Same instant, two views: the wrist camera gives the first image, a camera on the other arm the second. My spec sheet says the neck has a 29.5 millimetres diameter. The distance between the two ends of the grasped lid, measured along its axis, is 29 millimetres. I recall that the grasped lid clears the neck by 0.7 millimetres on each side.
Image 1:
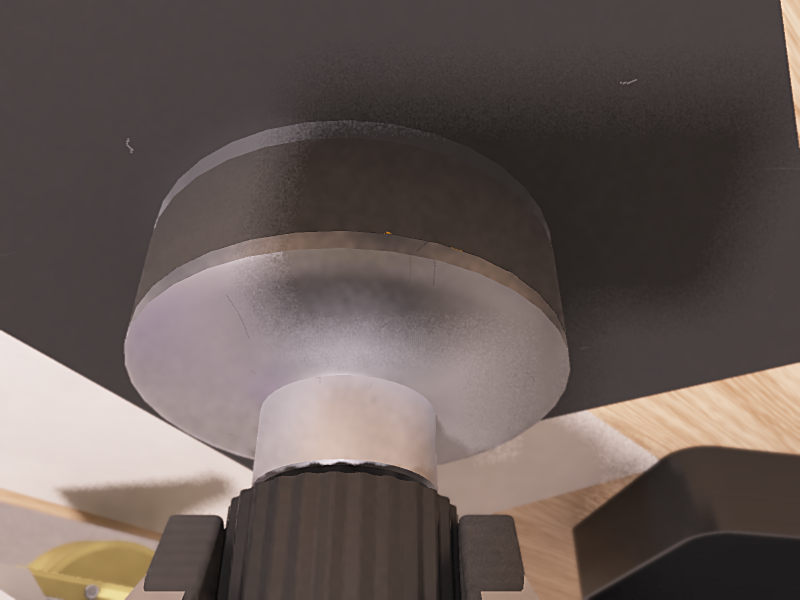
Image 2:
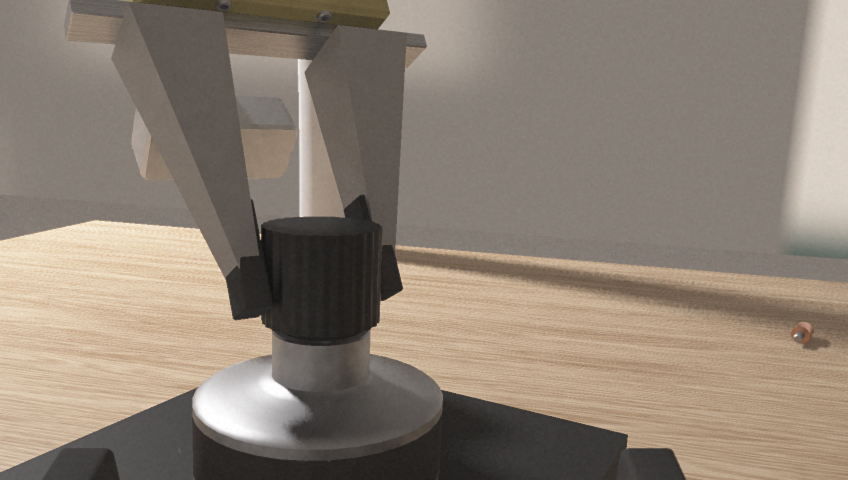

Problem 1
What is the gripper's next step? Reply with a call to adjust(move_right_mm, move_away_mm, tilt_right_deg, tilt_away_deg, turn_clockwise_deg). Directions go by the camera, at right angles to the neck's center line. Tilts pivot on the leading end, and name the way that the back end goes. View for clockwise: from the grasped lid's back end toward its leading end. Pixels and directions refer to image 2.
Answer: adjust(0.2, -0.4, 0, 0, 0)
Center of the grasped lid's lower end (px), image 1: (344, 516)
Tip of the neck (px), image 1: (344, 500)
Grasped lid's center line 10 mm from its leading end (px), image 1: (340, 583)
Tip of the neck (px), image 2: (321, 328)
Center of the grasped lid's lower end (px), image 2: (321, 319)
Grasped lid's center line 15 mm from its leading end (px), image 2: (321, 270)
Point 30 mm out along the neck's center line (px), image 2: (323, 230)
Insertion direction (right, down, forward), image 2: [-0.04, 0.98, 0.18]
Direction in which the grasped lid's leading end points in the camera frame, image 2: [-0.04, 0.98, 0.18]
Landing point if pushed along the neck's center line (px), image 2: (321, 327)
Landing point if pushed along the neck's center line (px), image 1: (344, 499)
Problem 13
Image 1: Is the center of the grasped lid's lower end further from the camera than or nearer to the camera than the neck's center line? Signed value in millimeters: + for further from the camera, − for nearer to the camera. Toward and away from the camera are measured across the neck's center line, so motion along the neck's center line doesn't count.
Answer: -0.5
